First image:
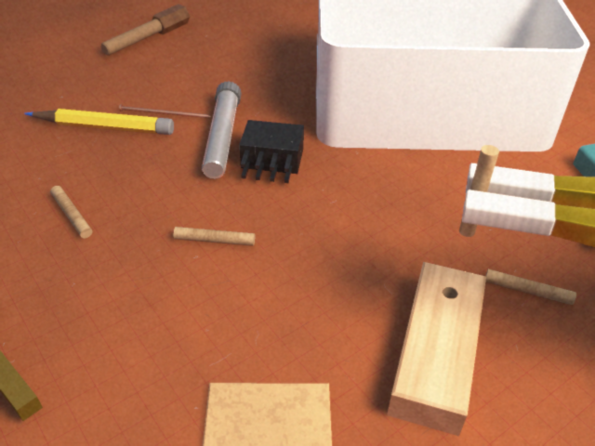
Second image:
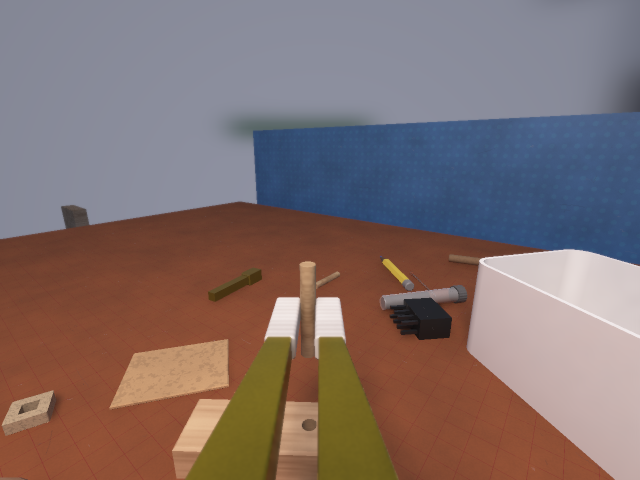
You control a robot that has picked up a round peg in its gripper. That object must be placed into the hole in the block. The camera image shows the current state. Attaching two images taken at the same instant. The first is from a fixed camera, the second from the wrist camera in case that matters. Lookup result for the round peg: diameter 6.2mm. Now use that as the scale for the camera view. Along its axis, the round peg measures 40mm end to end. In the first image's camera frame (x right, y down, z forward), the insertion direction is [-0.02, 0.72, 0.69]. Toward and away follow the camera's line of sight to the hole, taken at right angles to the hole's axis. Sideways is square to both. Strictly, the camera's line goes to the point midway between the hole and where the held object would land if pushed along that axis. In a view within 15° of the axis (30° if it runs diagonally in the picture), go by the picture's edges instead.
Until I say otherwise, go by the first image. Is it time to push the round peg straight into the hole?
Yes. It's lined up and straight, so push it straight in.

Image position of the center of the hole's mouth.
[450, 292]

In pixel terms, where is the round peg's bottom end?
[466, 231]

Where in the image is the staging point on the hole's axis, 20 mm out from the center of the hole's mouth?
[458, 261]

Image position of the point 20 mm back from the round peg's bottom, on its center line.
[477, 193]

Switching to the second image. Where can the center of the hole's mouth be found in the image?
[309, 424]

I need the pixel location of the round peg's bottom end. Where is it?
[308, 353]

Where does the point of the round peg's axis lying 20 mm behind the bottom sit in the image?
[308, 311]

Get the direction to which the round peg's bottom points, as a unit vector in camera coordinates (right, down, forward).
[0.00, 0.96, 0.28]

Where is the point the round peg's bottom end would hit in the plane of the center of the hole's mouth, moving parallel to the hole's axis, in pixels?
[309, 424]

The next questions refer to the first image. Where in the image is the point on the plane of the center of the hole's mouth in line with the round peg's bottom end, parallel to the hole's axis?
[449, 292]

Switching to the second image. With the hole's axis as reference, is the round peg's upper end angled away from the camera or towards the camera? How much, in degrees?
0°
